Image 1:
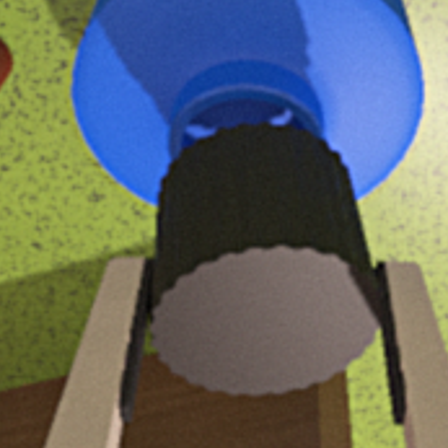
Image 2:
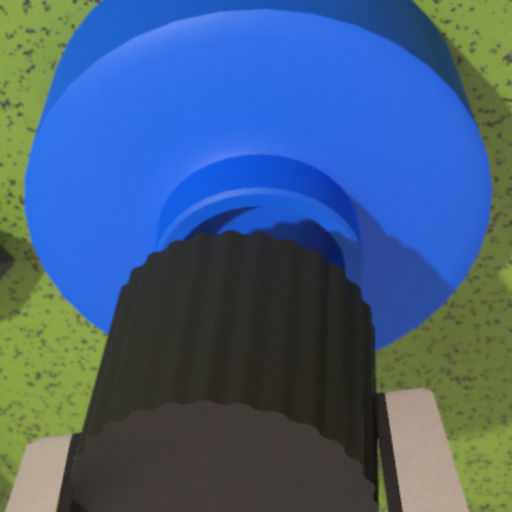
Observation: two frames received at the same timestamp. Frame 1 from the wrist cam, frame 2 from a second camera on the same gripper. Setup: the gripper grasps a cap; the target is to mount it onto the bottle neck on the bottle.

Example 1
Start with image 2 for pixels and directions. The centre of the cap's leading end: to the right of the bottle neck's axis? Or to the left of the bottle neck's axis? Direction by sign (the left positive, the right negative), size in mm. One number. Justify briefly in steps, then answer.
Leading end at (244,329), bottle neck at (258,274)
Gap along the axis ≈ 12.8 mm
Pushed straight on, it lands at (244,271)
Its miss has a component of 14.8 px to the left
Scale that way ≈ 6.06 px/mm
Offset = 14.8 / 6.06 = 2.4 mm
=> 2.4

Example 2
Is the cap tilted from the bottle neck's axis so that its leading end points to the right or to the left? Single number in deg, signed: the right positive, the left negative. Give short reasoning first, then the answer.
Leading end at (244,329)
30 mm back along its center line: (222,502)
If it were straight, that would be at (244,500)
The difference has a component of 21.3 px to the left
At about 7.77 px/mm, that's 21.3 / 7.77 = 2.7 mm
Its back end leans asin(2.7 / 30) = 5° that way, so its leading end points to the right
=> 5
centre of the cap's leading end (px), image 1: (255,196)
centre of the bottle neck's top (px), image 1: (246,150)
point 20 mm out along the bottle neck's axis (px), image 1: (243,220)
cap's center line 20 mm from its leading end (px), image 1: (263,277)
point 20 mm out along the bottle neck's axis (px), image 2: (260,367)
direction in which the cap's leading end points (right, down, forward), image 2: [0.09, -0.54, 0.83]
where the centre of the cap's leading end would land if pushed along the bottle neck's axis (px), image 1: (256,153)

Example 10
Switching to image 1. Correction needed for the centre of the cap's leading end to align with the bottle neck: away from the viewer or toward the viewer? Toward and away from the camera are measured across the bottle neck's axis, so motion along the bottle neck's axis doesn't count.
toward

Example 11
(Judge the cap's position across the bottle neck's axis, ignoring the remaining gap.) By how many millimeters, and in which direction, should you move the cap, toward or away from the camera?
0.9 mm toward the camera
